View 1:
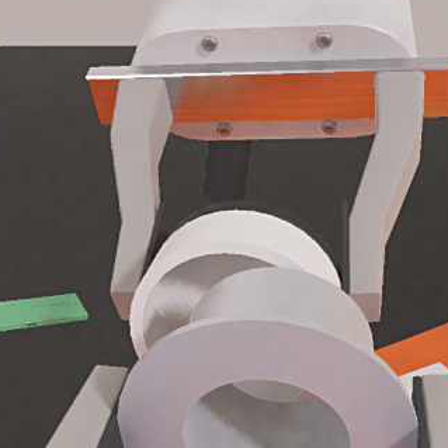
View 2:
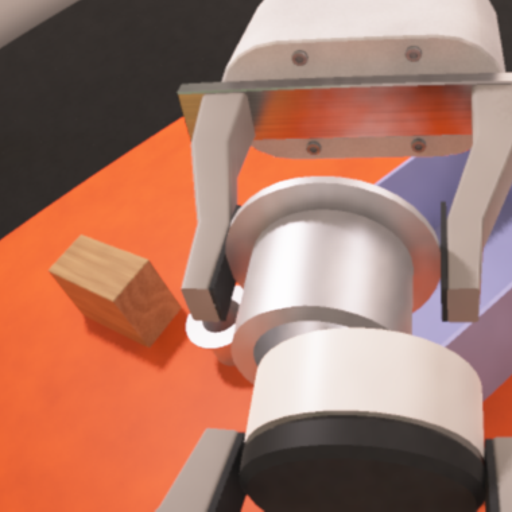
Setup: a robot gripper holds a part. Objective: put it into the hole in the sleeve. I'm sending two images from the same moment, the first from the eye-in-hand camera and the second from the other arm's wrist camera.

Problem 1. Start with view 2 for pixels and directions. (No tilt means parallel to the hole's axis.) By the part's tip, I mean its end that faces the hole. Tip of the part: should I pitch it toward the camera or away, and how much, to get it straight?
Away, 2°

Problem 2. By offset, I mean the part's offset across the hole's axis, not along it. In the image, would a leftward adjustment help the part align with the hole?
No

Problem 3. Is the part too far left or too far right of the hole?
left

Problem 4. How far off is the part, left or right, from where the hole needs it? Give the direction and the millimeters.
10 mm left
